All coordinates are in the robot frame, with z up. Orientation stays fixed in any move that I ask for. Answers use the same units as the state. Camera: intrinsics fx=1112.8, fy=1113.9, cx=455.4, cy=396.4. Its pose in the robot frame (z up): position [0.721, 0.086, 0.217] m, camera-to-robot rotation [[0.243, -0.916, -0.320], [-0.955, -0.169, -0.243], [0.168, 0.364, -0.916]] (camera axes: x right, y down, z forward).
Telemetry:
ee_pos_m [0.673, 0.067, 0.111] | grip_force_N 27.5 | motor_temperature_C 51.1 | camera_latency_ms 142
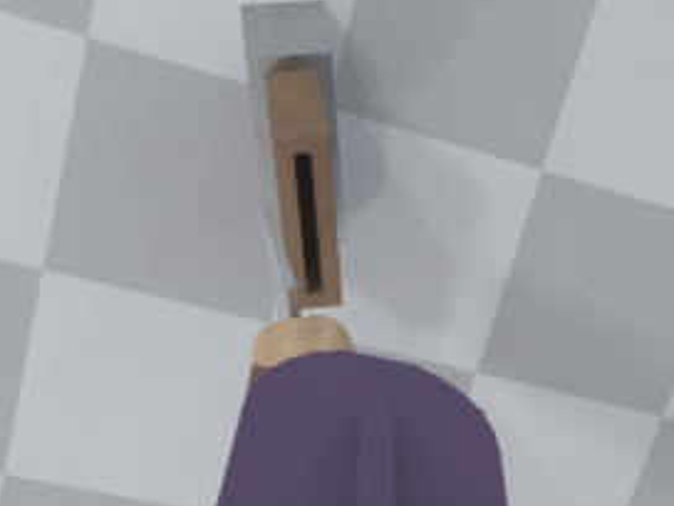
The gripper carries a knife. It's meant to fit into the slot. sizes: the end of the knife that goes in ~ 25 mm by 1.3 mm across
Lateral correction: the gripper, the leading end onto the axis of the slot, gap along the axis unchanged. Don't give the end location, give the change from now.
[0.002, -0.006, 0.000]
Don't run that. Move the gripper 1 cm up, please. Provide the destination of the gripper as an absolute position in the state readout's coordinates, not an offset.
[0.673, 0.067, 0.121]
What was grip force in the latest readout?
27.5 N
